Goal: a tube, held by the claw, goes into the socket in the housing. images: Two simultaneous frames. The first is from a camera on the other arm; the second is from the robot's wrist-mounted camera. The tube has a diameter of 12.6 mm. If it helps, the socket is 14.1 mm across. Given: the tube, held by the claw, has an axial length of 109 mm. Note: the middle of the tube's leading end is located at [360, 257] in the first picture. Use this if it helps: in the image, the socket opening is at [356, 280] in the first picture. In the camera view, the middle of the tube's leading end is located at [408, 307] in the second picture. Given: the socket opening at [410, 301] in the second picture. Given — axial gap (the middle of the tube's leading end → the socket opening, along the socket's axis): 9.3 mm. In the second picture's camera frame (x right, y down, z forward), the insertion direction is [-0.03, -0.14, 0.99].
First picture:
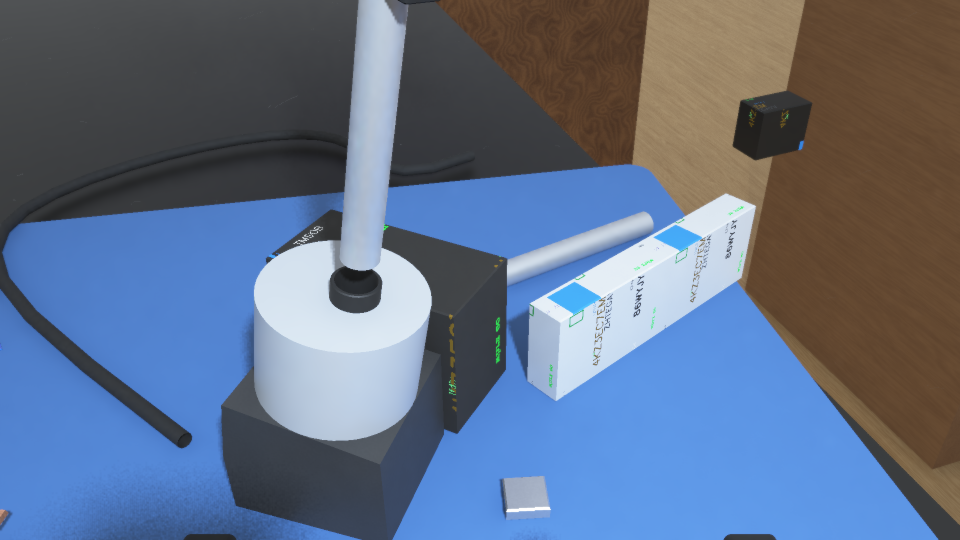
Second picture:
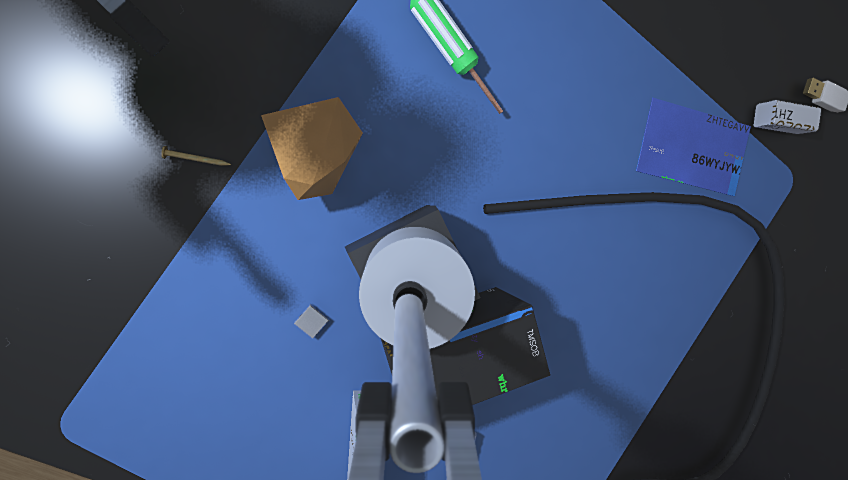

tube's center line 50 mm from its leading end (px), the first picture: [373, 114]
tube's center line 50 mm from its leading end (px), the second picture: [411, 349]
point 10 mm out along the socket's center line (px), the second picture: [410, 307]
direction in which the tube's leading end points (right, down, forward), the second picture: [-0.03, -0.14, 0.99]
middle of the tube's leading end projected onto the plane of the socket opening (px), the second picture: [408, 301]
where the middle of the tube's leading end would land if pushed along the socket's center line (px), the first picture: [357, 281]
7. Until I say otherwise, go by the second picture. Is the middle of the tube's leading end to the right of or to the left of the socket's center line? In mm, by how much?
left, 0.7 mm
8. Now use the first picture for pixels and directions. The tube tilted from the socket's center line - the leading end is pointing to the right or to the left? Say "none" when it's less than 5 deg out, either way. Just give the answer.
none
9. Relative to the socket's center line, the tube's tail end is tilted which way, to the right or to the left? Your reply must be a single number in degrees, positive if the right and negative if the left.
0.0
